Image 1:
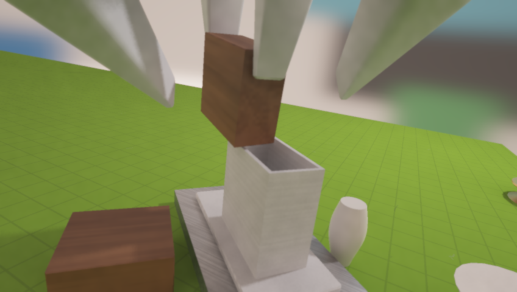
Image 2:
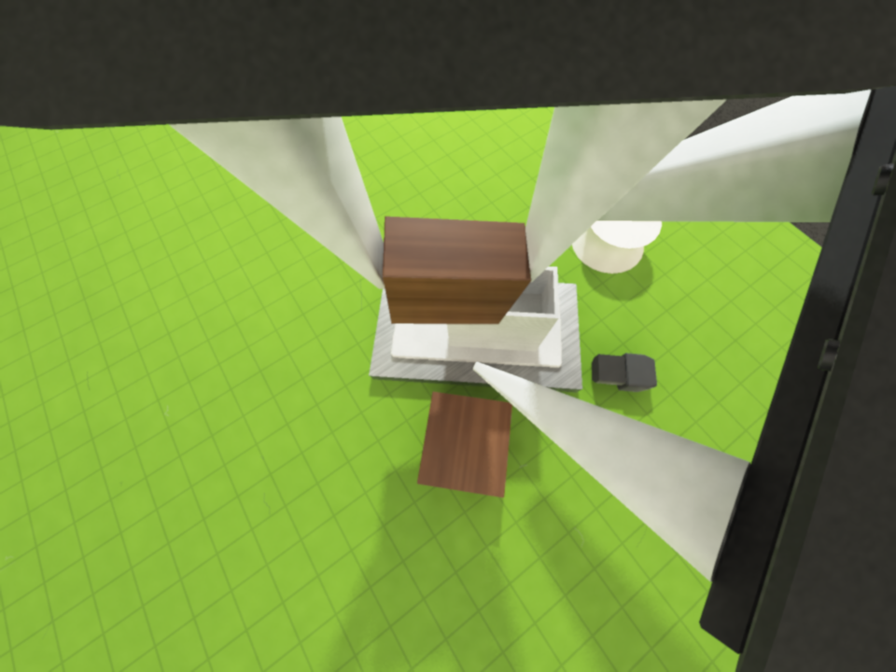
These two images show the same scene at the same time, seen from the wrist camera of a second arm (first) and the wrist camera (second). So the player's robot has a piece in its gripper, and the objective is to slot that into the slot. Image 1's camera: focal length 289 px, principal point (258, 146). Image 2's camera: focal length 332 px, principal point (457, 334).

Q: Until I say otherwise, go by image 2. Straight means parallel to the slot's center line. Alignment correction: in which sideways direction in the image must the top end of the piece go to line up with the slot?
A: Left
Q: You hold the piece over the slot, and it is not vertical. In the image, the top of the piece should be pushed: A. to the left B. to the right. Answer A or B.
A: A
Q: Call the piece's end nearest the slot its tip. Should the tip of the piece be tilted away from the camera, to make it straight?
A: No
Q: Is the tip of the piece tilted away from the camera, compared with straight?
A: Yes
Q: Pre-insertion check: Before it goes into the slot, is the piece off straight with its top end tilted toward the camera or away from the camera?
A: Its top end is tilted 1.8° toward the camera.
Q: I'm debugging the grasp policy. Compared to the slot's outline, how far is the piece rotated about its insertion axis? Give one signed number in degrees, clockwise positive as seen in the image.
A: -6.3°
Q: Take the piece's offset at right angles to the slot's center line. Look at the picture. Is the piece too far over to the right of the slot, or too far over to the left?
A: left
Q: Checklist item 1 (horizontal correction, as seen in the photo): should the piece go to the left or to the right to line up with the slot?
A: Right
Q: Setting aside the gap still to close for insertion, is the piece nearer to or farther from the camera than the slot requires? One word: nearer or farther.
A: nearer
